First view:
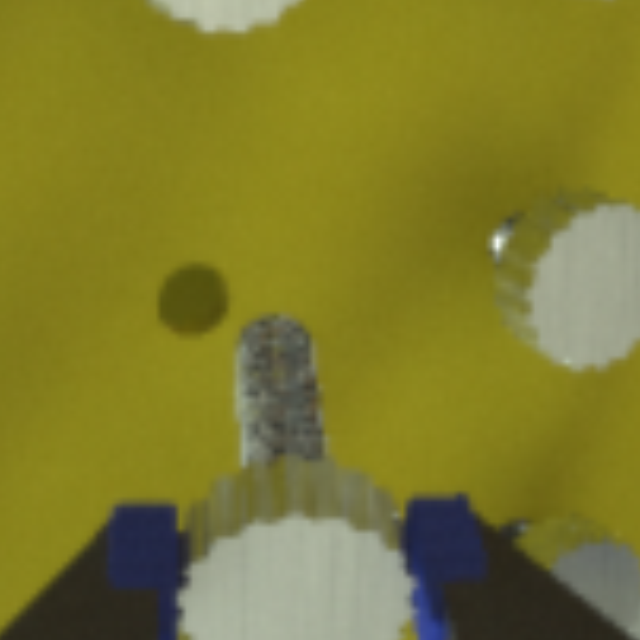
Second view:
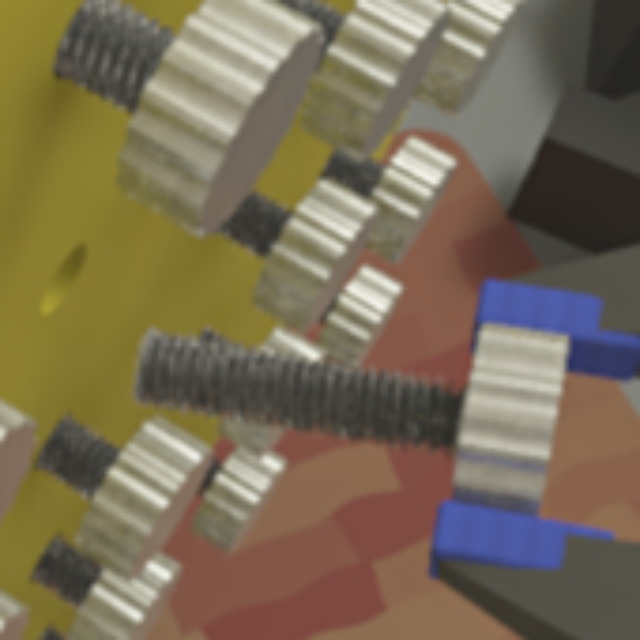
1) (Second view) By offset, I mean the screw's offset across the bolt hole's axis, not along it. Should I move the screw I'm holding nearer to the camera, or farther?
I should move it farther.
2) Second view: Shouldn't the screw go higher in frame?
Yes
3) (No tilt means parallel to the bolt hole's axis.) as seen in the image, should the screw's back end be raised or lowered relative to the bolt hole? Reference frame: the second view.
it should be lowered.
